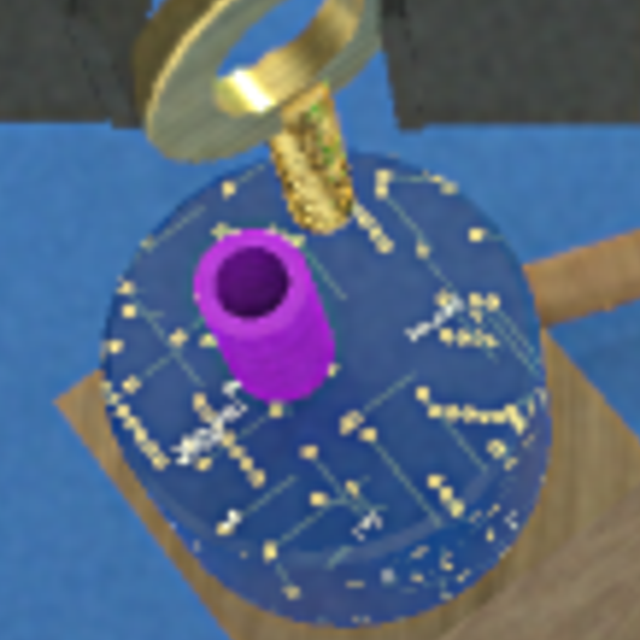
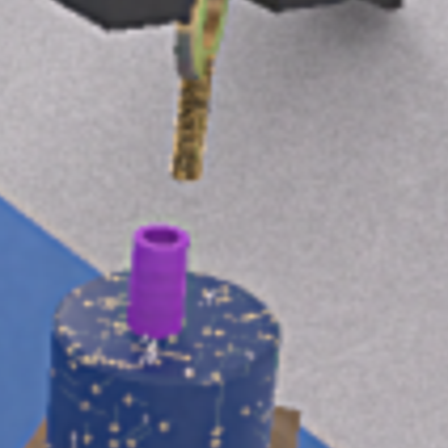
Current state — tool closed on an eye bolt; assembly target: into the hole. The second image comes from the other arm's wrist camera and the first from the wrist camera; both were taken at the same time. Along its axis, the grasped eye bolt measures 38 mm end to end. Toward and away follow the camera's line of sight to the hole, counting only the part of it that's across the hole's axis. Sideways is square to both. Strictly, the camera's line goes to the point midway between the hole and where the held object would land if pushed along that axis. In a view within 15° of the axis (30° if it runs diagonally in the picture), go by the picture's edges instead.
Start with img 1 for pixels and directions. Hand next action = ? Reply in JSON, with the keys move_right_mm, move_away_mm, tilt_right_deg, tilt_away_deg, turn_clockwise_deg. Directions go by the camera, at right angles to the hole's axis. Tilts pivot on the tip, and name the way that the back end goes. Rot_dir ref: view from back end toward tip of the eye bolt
{"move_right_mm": -7.0, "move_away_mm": -0.7, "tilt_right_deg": -1, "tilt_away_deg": 1, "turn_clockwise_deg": 0}
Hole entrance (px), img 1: (251, 282)
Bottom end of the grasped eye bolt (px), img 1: (322, 202)
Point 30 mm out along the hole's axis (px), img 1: (177, 110)
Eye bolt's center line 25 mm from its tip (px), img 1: (279, 47)
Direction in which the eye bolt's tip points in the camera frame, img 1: [0.01, 0.46, 0.89]
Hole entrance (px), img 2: (161, 236)
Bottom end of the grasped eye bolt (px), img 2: (185, 176)
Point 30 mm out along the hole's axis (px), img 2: (176, 53)
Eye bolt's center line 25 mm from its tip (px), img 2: (202, 25)
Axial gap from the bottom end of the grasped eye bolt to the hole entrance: 7.5 mm
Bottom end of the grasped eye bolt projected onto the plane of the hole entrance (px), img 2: (181, 220)
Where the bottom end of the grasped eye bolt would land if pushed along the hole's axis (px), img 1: (334, 241)
